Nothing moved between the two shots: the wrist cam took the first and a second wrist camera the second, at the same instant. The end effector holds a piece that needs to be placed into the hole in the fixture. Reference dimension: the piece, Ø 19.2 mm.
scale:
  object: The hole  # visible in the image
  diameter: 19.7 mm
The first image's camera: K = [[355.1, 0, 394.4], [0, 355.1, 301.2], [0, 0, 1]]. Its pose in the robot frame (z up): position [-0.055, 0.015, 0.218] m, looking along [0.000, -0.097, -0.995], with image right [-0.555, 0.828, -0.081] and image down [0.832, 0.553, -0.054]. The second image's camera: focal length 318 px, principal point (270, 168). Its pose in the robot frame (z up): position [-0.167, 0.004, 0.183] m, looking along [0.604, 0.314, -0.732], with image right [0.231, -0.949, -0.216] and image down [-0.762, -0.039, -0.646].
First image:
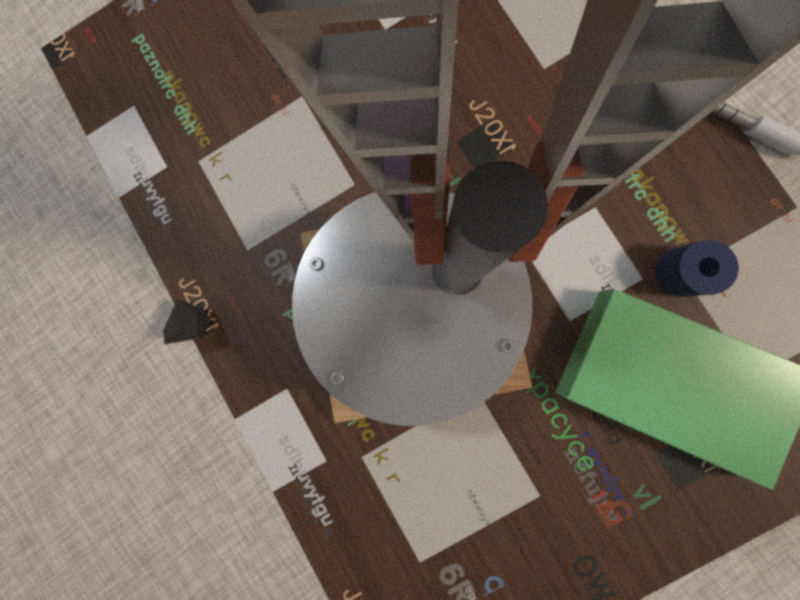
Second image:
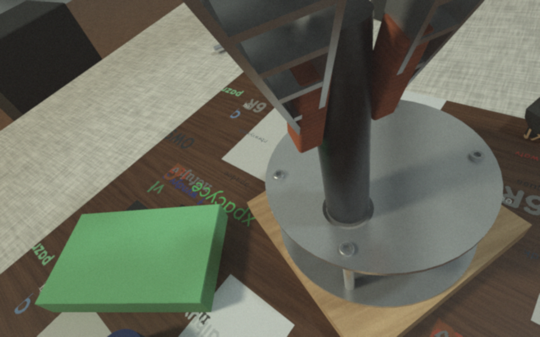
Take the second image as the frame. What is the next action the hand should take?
It's lined up and straight, so push it straight in.
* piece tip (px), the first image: (457, 269)
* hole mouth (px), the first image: (457, 270)
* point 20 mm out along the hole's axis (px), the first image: (462, 262)
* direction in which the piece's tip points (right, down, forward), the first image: [0.08, 0.06, 1.00]
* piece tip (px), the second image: (347, 205)
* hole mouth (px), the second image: (347, 207)
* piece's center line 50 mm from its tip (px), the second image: (342, 125)
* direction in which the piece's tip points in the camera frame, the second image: [0.22, 0.64, 0.73]
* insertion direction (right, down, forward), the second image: [0.22, 0.65, 0.73]
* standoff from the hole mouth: 1 mm
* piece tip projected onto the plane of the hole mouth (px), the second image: (347, 207)
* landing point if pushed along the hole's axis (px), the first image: (457, 270)

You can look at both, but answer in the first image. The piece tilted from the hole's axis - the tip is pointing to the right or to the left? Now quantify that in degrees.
0°
